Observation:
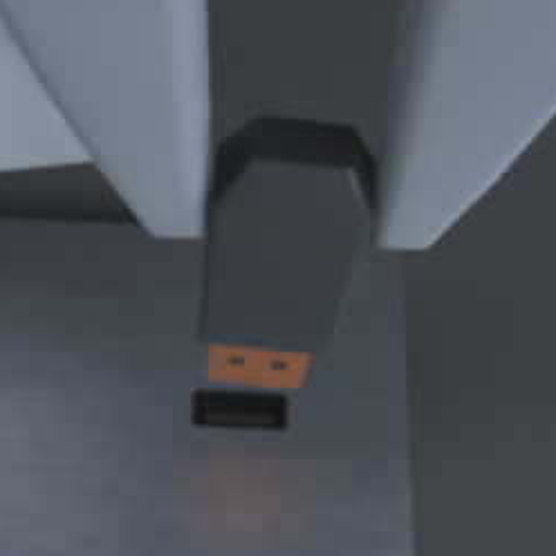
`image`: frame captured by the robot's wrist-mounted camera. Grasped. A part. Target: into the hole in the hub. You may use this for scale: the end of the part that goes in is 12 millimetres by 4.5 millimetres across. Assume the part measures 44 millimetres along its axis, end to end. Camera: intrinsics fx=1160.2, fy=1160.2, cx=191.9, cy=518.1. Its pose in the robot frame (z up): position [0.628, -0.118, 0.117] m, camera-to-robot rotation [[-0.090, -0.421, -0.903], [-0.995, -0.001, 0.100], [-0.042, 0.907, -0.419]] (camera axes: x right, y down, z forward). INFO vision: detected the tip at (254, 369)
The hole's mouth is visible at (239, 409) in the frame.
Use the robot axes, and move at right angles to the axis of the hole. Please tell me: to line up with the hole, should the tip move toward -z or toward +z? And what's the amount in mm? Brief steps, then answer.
Move to the right ≈ -1.3 mm, along [-0.11, -0.99, 0.08]
Move further from the camera ≈ 1.5 mm, along [-0.01, -0.08, -1.00]
z: -1.3 × 0.08 + 1.5 × -1.0 = -1.6 mm
Answer: -z, 1.6 mm
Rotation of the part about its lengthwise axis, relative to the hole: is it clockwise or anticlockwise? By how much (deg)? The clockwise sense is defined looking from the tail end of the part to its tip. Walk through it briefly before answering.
Across its tip, its midline runs from (208, 365) to (300, 374)
Matched to the hole, that would run from (208, 366) to (300, 373)
So it's rolled about 2° clockwise
Answer: clockwise, 2°
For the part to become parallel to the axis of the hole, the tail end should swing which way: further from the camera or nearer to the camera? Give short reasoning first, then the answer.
If it were straight, the part would be seen about 32° from end-on
It's seen about 30° from end-on
Its tail end leans 32 - 30 = 2° nearer to the camera, so its tip points further from the camera
Answer: further
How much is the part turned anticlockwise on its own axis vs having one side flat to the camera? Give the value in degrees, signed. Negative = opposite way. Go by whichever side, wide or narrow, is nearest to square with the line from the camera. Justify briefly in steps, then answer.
Across its tip, its midline runs from (208, 365) to (300, 374)
Square to the camera, that would run from (209, 360) to (299, 379)
So it's rolled about 7° anticlockwise
Answer: 7
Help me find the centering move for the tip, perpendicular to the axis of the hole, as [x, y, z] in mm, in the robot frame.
[0.1, 1.1, -1.6]
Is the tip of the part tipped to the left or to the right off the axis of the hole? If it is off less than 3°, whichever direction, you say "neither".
neither
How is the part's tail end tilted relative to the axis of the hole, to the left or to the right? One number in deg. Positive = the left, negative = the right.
-2
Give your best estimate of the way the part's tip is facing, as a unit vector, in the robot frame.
[-0.99, 0.15, -0.05]
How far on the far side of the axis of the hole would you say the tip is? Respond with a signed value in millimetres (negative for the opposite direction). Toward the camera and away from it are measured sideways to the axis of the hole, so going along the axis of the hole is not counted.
-1.5
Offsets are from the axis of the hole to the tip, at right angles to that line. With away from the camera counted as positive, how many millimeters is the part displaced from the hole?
-1.5 mm
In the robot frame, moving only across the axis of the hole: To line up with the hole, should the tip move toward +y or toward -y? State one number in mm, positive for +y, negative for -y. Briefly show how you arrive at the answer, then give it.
Move to the right ≈ -1.3 mm, along [-0.11, -0.99, 0.08]
Move further from the camera ≈ 1.5 mm, along [-0.01, -0.08, -1.00]
y: -1.3 × -0.99 + 1.5 × -0.08 = 1.2 mm
Answer: 1.2
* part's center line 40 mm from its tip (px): (298, 168)
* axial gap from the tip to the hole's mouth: 13.2 mm
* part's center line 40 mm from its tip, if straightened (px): (282, 152)
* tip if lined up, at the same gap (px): (245, 358)
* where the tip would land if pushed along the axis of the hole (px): (247, 420)
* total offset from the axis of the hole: 2.0 mm
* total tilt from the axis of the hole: 3°
